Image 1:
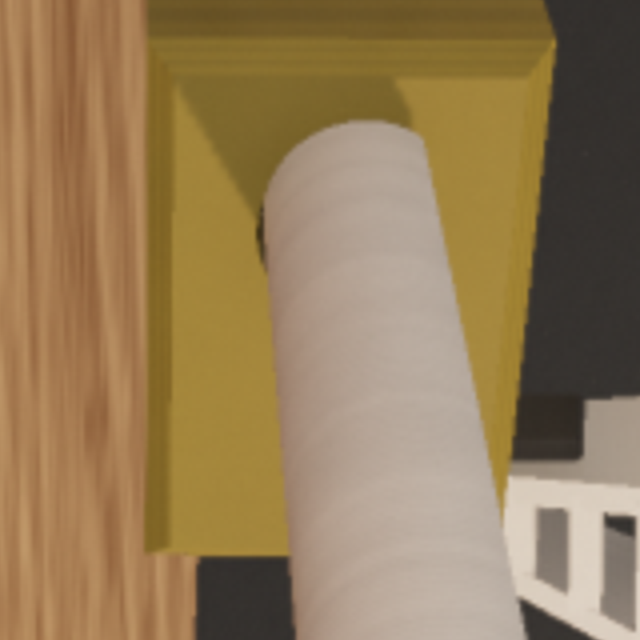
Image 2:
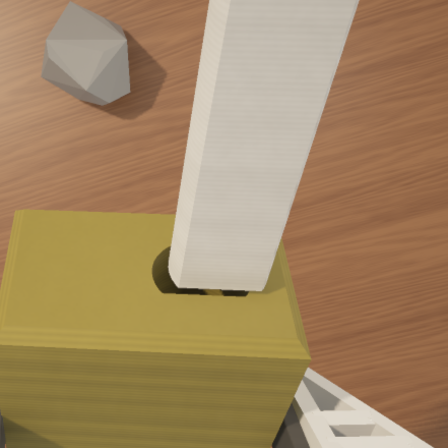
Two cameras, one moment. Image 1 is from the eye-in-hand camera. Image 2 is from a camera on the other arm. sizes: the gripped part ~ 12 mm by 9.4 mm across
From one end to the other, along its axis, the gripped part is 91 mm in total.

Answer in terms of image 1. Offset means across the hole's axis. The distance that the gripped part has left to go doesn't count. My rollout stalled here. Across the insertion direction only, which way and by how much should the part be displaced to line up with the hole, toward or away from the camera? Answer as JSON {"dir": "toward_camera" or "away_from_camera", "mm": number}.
{"dir": "away_from_camera", "mm": 1.7}
